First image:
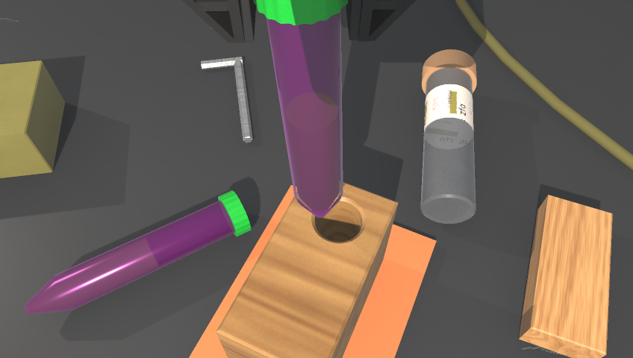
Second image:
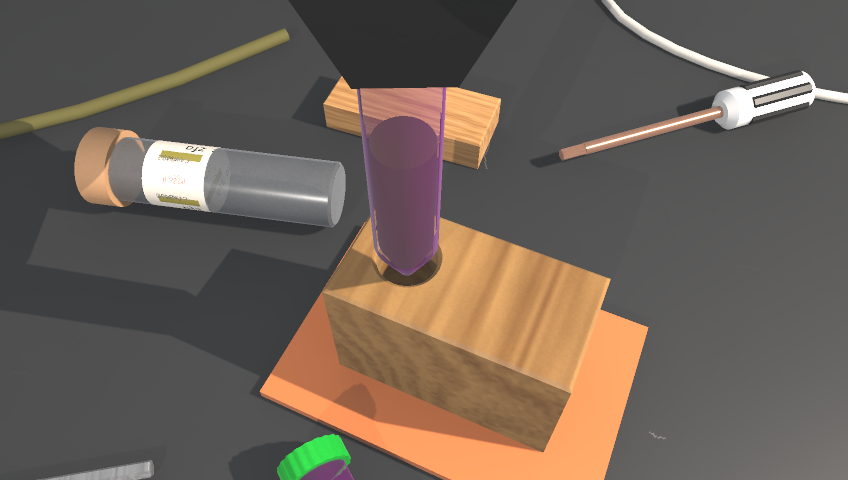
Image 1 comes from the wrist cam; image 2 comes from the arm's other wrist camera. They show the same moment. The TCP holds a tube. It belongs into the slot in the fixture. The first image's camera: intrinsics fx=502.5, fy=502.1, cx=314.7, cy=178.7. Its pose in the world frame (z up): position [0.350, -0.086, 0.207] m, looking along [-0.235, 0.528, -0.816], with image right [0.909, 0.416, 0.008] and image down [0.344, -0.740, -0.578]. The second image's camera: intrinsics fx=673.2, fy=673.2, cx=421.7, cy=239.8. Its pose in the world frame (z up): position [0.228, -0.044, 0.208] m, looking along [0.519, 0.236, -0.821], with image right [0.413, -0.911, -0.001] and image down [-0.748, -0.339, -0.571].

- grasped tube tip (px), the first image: [320, 212]
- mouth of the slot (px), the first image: [338, 219]
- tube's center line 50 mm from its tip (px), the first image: [312, 117]
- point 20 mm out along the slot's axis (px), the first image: [341, 187]
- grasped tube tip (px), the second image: [406, 268]
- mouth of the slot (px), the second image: [407, 257]
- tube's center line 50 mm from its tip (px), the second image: [403, 150]
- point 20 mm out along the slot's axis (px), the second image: [405, 213]
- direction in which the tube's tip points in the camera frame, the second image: [-0.01, 0.52, 0.85]
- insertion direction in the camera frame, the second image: [0.00, 0.57, 0.82]
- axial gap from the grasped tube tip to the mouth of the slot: 4.4 mm
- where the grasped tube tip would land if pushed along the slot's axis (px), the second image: [407, 277]
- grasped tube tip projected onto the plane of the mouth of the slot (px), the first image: [320, 219]
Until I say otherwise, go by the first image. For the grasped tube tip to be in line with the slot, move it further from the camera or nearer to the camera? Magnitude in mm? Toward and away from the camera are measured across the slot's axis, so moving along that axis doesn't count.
further, 0.5 mm
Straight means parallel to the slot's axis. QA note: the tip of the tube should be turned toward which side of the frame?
Left
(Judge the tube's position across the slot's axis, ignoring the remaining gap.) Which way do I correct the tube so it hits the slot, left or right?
right
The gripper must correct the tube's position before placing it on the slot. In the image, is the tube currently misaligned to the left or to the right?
To the left
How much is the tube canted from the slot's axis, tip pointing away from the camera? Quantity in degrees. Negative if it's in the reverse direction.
1
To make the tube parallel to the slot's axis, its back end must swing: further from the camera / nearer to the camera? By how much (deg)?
further, 1°
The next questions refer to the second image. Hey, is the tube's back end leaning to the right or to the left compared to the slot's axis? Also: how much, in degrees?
0°
